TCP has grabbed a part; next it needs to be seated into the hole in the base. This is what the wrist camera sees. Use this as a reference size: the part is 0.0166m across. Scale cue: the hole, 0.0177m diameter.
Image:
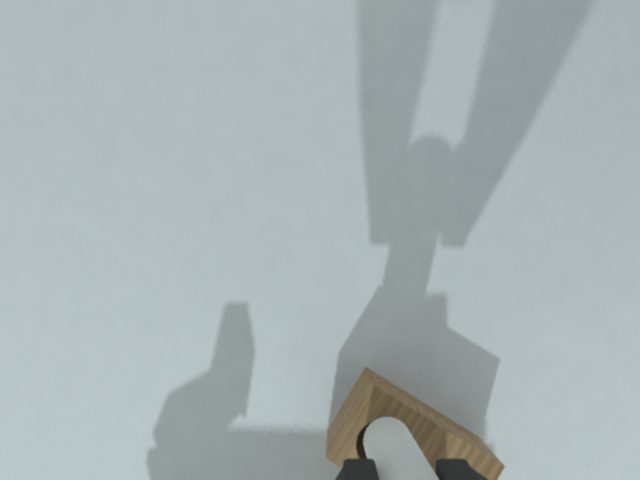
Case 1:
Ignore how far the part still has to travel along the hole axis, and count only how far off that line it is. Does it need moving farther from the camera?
Yes.
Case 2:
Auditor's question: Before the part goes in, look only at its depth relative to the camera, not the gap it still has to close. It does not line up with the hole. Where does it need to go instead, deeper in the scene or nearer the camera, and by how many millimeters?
Deeper in the scene, 1.2 mm
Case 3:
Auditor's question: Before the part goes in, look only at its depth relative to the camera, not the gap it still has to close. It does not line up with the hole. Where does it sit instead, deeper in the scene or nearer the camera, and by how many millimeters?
Nearer the camera, 1.2 mm
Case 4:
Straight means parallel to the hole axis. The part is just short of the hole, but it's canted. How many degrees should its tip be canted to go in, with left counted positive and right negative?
-2°
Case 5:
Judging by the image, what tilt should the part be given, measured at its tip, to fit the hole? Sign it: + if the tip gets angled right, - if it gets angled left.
2°
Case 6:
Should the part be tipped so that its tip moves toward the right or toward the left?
Its tip should move toward the right.
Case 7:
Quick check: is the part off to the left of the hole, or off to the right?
It's off to the right.
